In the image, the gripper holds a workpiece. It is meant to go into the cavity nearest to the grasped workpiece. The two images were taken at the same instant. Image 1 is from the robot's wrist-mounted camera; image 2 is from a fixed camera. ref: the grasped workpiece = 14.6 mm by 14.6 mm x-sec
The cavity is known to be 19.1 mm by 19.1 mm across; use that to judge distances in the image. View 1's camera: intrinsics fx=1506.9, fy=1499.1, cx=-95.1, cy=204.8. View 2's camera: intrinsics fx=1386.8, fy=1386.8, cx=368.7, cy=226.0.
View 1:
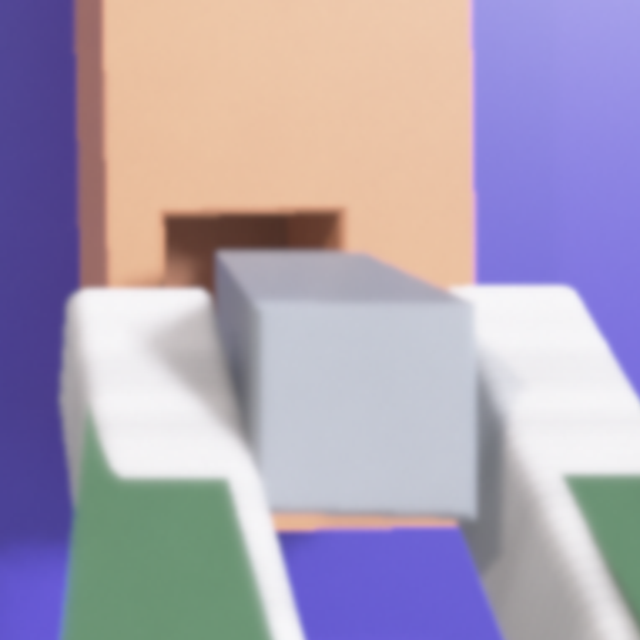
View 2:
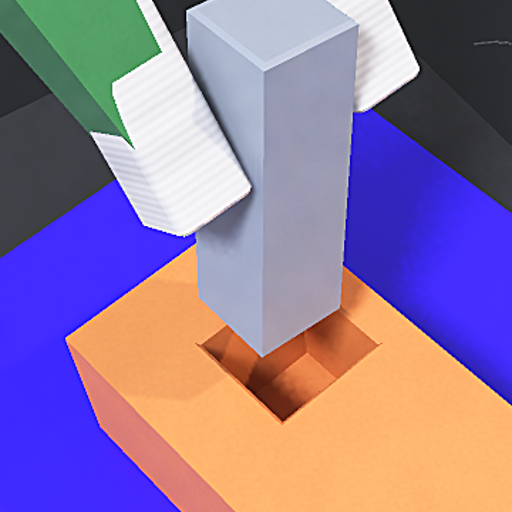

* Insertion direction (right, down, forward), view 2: [0.05, 0.62, 0.78]
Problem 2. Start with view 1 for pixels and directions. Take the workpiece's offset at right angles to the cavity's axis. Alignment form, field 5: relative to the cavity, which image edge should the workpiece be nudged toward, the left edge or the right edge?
Left edge
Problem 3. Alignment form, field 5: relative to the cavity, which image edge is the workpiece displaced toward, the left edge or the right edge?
Right edge
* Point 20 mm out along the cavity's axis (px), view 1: (302, 321)
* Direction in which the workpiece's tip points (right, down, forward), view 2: [-0.06, 0.70, 0.71]
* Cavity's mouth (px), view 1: (254, 301)
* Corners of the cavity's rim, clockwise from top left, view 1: (164, 215), (341, 211), (343, 387), (167, 391)
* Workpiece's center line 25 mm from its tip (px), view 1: (317, 356)
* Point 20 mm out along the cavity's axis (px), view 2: (274, 263)
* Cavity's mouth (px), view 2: (288, 342)
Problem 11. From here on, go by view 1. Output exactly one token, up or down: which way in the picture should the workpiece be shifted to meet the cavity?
up
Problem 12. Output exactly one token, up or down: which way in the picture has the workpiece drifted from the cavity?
down
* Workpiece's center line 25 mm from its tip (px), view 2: (270, 180)
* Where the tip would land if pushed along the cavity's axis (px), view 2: (276, 342)
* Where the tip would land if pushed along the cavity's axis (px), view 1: (266, 313)
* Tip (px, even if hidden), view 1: (289, 323)
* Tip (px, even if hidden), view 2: (269, 305)
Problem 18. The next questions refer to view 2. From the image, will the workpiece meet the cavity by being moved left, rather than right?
No
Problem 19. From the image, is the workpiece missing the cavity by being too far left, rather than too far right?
Yes
